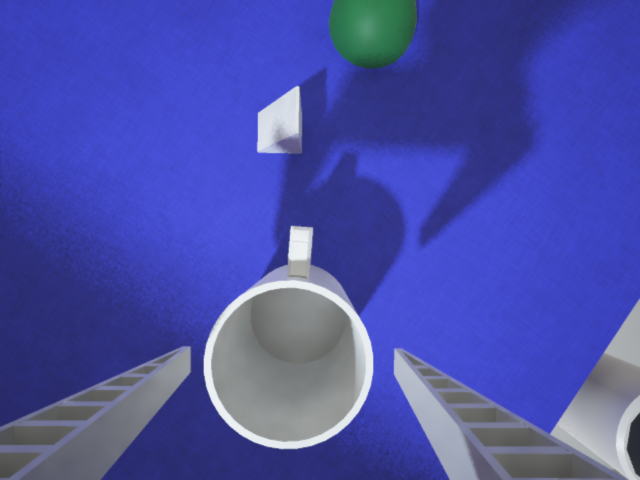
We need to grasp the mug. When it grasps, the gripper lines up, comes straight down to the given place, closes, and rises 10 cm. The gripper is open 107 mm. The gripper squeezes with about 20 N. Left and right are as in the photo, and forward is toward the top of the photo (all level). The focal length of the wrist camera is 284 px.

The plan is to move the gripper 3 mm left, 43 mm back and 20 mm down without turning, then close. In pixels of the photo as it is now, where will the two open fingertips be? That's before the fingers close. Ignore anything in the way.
(200, 416) and (379, 416)

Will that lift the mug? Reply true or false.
false
